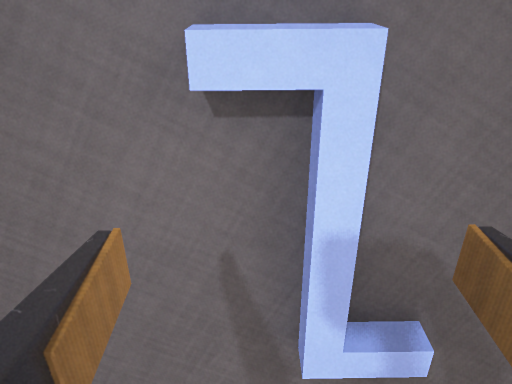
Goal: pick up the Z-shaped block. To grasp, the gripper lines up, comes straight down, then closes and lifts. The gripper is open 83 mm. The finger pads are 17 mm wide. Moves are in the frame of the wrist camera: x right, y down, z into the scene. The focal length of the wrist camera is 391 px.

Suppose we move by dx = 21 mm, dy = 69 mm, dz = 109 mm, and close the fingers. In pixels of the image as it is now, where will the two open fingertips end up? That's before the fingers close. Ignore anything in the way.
(233, 354) and (390, 352)

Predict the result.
A finger hits the Z-shaped block on the way in.

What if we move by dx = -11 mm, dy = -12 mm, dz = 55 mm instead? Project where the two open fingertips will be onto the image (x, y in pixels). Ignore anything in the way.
(145, 202) and (358, 200)
